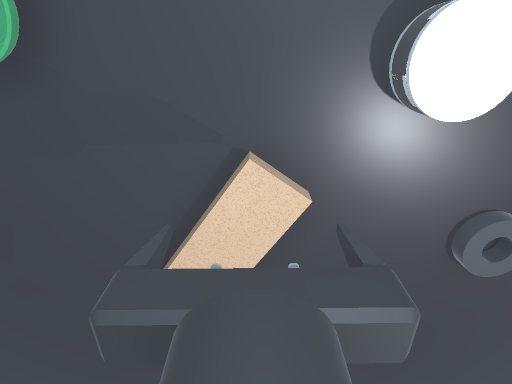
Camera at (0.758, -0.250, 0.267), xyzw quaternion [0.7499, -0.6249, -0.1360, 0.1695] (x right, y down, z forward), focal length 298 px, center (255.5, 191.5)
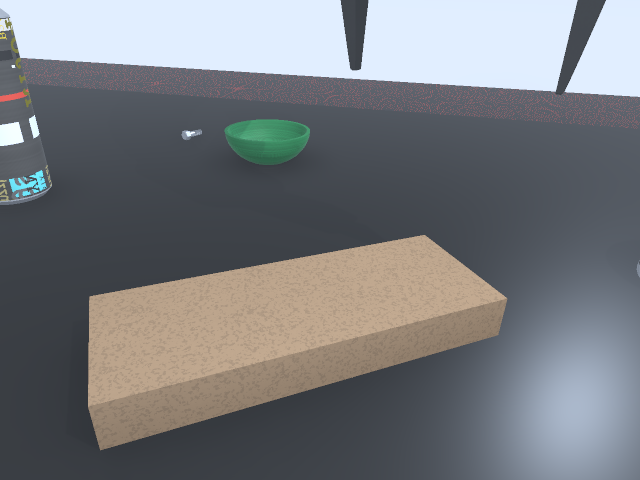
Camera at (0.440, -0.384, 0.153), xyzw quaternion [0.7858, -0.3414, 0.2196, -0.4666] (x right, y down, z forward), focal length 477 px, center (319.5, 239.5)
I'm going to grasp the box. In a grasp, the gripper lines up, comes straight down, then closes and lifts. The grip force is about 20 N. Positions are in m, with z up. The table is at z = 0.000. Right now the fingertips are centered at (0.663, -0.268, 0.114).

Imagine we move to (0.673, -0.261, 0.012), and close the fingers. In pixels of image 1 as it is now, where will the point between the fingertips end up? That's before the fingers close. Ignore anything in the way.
(249, 156)

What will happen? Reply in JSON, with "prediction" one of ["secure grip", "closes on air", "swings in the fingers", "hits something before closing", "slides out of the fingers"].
{"prediction": "slides out of the fingers"}

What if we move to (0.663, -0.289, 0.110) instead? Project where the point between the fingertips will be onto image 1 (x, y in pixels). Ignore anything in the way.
(287, 229)

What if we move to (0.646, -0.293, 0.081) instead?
(284, 228)
